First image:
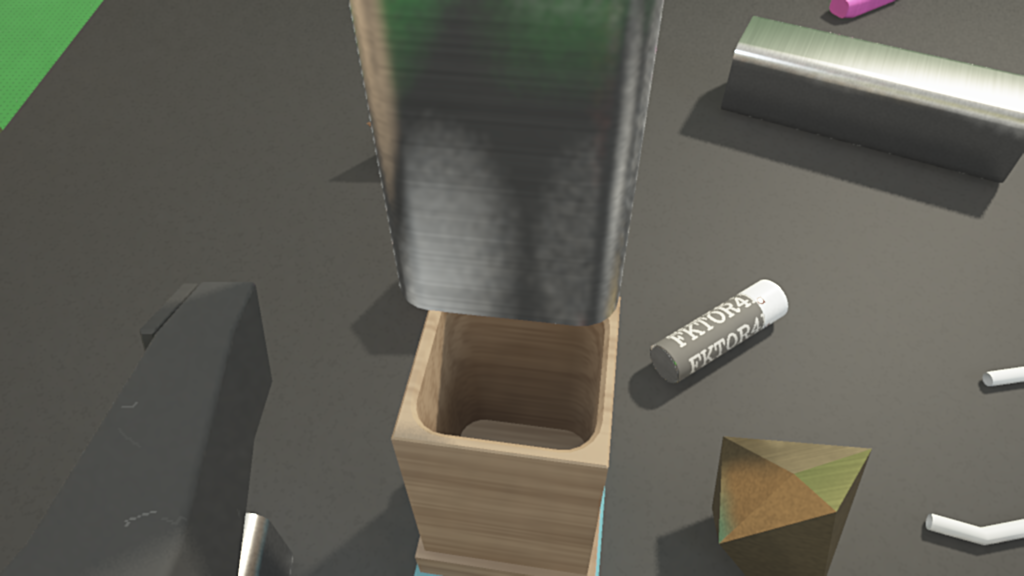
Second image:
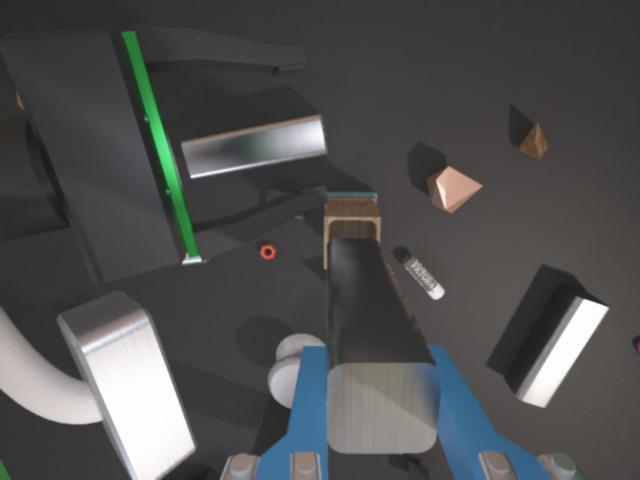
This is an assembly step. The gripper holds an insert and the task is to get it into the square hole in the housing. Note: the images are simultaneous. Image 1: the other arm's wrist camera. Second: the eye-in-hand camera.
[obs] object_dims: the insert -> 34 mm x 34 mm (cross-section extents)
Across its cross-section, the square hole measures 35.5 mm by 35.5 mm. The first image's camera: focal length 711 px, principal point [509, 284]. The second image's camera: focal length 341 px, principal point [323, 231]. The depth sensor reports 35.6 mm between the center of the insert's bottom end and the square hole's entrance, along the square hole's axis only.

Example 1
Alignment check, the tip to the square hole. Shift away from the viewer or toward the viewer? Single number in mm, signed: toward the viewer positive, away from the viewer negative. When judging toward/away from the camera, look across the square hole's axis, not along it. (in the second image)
1.1
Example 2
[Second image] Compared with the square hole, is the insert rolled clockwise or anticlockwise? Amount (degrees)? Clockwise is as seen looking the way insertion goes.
0°
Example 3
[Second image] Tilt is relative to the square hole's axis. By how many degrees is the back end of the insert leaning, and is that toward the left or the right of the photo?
3°, toward the right.
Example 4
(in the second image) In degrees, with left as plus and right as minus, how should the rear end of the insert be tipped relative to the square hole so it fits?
+3°
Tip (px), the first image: [518, 240]
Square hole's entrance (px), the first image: [514, 361]
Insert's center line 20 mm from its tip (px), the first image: [517, 139]
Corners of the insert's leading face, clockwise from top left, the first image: [439, 168], [625, 184], [616, 330], [391, 306]
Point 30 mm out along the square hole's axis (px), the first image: [511, 262]
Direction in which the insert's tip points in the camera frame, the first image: [0.01, 0.69, 0.73]
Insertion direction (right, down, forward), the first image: [0.02, 0.65, 0.76]
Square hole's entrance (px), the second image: [351, 243]
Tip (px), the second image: [353, 263]
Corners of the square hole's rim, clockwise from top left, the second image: [327, 220], [377, 220], [375, 266], [327, 265]
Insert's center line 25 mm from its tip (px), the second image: [356, 280]
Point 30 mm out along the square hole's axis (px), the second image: [352, 258]
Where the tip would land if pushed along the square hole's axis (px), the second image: [351, 245]
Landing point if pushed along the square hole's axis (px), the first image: [519, 361]
